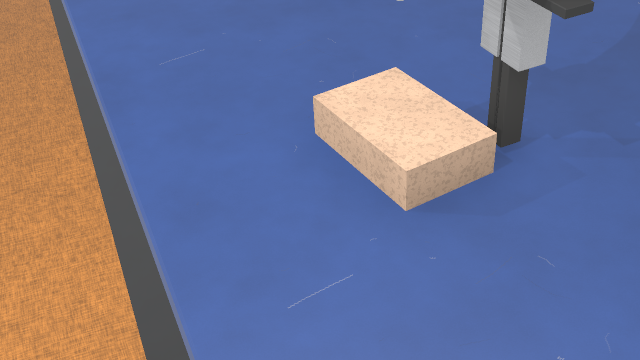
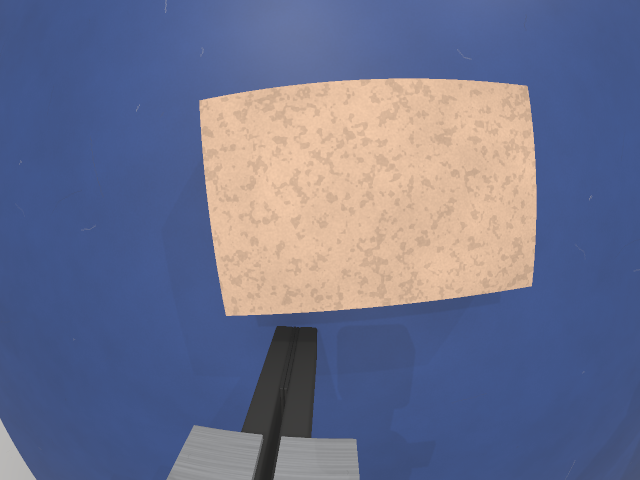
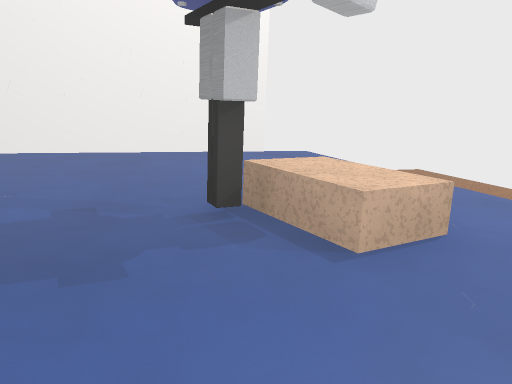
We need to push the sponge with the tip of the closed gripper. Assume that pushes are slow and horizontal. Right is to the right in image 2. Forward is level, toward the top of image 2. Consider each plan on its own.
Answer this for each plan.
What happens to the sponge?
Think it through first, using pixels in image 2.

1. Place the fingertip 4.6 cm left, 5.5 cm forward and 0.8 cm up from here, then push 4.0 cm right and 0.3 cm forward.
Center of mass: (377, 192)
Path: (168, 213) to (272, 201)
The line of the push goes through the center of mass.
That leaves almost no lever to turn it.
Answer: It slides along with almost no turn.

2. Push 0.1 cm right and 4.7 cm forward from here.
Center of mass: (377, 192)
Path: (296, 343) to (296, 230)
Looking along the push, its line passes 2.8 cm left of the center of mass.
Pushing on the left turns it clockwise.
Answer: It slides, and turns clockwise by about 20° (seen from above).

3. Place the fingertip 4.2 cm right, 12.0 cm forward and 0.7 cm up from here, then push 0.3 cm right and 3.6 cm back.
Center of mass: (377, 192)
Path: (410, 34) to (423, 130)
Looking along the push, its line passes 1.8 cm left of the center of mass.
Pushing on the left turns it clockwise.
Answer: It slides, and turns clockwise by about 10° (seen from above).

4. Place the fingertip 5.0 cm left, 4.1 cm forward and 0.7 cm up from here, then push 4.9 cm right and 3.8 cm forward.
Center of mass: (377, 192)
Path: (163, 249) to (288, 141)
Looking along the push, its line passes 3.2 cm left of the center of mass.
Pushing on the left turns it clockwise.
Answer: It slides, and turns clockwise by about 20° (seen from above).

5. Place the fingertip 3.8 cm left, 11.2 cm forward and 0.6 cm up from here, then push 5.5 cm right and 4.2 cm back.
Center of mass: (377, 192)
Path: (191, 62) to (343, 167)
Looking along the push, its line passes 0.1 cm right of the center of mass.
The fingertip meets that side 48° from head-on, so it slides along it, and the force ends up right of the center of mass.
That turns it counterclockwise.
Answer: It slides, and turns counterclockwise by about 15° (seen from above).

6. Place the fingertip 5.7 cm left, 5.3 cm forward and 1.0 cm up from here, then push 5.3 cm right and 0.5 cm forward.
Center of mass: (377, 192)
Path: (142, 220) to (277, 202)
The line of the push goes through the center of mass.
That leaves almost no lever to turn it.
Answer: It slides along with almost no turn.
